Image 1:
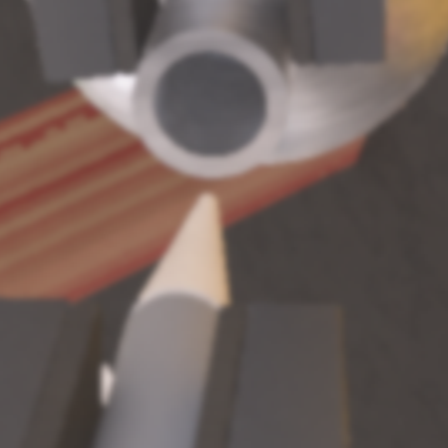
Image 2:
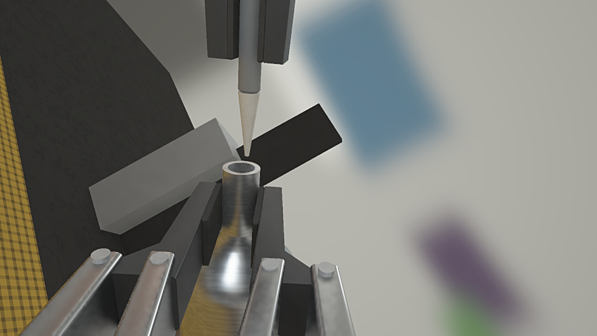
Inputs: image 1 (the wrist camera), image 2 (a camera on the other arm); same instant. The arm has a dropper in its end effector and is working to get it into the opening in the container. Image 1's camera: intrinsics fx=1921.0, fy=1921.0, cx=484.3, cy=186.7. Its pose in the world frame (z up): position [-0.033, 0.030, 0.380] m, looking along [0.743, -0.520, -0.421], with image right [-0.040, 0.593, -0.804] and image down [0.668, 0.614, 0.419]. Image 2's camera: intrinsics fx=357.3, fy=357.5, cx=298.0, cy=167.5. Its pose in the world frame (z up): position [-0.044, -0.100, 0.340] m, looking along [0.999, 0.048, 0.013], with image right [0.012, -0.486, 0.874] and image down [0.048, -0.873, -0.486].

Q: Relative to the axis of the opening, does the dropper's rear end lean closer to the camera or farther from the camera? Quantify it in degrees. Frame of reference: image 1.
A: 0°

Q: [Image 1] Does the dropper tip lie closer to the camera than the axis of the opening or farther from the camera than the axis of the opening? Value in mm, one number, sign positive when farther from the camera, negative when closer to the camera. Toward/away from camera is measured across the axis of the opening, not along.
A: +9
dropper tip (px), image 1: (208, 202)
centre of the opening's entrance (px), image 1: (210, 104)
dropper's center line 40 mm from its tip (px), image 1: (160, 420)
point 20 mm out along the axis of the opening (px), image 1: (189, 191)
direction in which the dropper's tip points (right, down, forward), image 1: [-0.04, -0.40, 0.91]
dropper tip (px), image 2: (246, 155)
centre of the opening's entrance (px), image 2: (241, 167)
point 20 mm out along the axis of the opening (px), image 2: (242, 117)
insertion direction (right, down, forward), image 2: [-0.09, 0.93, 0.37]
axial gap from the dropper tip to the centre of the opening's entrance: 2 mm
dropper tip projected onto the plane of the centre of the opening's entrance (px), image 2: (246, 159)
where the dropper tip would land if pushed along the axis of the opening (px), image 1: (209, 195)
